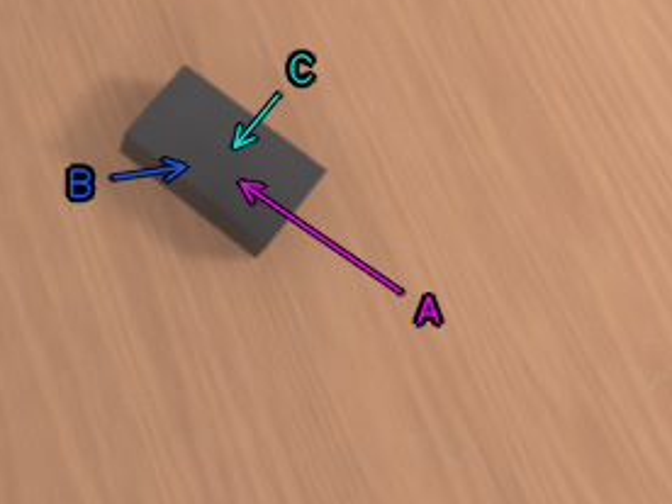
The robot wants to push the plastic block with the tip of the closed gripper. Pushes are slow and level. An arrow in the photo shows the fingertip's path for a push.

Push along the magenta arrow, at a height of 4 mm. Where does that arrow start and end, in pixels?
From [401, 291] to [241, 183]

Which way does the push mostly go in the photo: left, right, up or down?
left

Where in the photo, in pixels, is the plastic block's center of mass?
[220, 160]

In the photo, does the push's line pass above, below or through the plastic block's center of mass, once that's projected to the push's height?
Through it

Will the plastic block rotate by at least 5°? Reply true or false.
false
